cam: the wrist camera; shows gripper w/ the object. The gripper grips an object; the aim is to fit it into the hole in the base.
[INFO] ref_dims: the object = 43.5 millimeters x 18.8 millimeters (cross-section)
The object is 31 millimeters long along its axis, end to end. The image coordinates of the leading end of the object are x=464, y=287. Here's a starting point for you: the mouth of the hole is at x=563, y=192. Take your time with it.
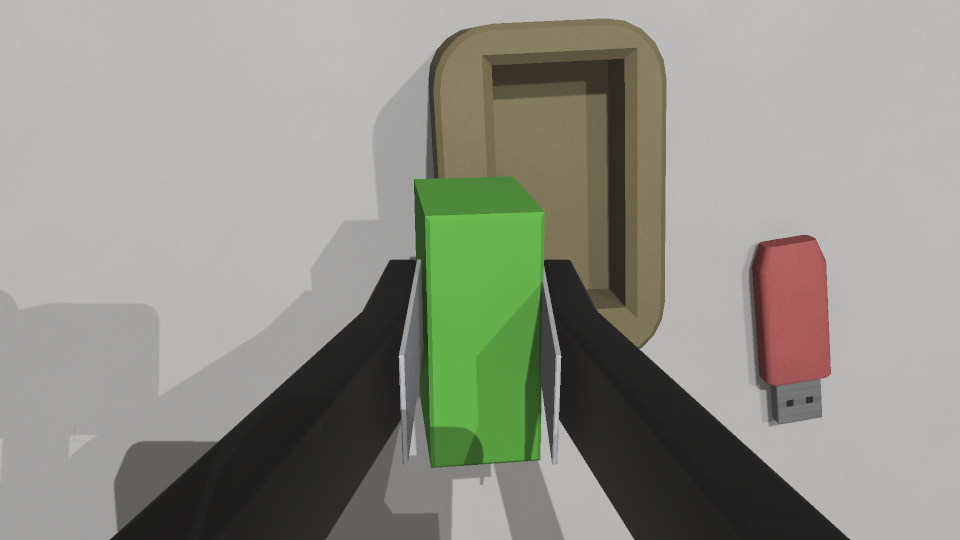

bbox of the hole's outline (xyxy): [492, 58, 628, 318]
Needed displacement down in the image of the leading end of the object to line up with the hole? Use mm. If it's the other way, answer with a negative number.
-17.2
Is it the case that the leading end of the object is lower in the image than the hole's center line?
yes
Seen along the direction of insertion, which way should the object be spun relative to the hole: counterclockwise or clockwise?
It should be spun counterclockwise.
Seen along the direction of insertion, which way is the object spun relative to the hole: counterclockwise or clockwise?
It's spun clockwise.
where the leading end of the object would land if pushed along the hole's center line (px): x=462, y=278
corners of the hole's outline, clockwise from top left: x=492, y=65, x=627, y=58, x=628, y=310, x=503, y=318
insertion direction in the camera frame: [-0.08, -0.25, 0.96]
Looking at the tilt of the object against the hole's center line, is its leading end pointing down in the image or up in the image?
up
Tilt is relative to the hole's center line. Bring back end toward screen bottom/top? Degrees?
Toward screen top, 2.2°
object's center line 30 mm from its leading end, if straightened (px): x=476, y=337
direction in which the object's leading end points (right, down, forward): [-0.13, -0.29, 0.95]
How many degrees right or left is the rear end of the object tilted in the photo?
2.8° right.
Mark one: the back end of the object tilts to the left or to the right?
right
